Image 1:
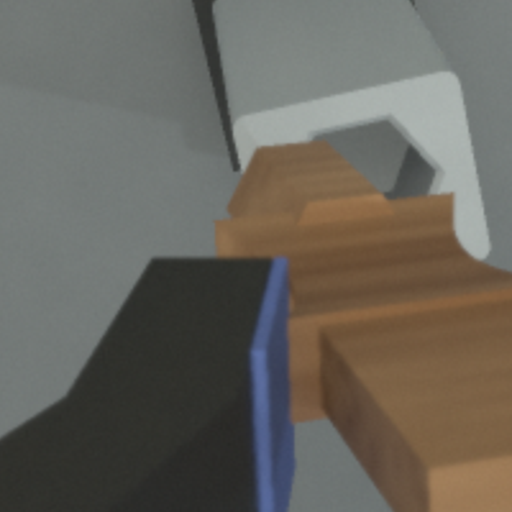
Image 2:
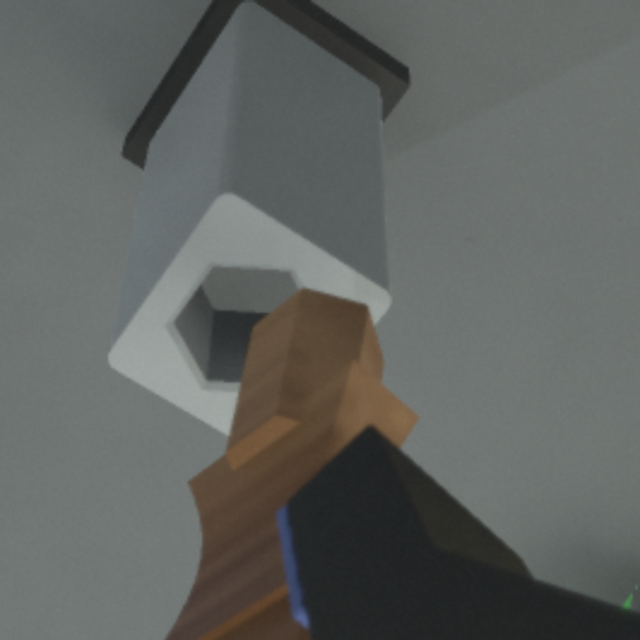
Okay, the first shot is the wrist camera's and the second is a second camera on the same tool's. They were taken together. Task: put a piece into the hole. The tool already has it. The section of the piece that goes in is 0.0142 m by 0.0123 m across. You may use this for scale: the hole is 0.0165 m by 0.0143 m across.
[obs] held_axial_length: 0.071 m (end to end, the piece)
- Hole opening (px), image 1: [364, 190]
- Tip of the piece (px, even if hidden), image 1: [291, 198]
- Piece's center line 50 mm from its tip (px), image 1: [453, 379]
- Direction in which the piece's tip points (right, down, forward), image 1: [-0.34, -0.29, 0.90]
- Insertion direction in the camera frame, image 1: [-0.17, -0.33, 0.93]
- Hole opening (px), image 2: [246, 330]
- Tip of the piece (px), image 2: [319, 339]
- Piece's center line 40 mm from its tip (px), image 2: [269, 616]
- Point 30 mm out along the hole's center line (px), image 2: [234, 482]
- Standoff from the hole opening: 9.5 mm
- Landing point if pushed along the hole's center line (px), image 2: [320, 296]
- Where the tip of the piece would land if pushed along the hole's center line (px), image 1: [284, 170]
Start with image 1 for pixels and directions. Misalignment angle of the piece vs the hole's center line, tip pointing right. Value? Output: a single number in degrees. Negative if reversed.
-10
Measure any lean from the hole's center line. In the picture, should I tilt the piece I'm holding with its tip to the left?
No
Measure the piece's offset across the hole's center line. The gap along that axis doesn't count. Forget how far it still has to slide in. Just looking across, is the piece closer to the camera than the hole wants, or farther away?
closer
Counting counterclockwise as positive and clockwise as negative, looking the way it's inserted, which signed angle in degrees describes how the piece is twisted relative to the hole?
-10°
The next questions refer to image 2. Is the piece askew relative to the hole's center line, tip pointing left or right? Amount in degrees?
Right, 6°
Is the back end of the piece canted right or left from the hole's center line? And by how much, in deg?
Left, 6°
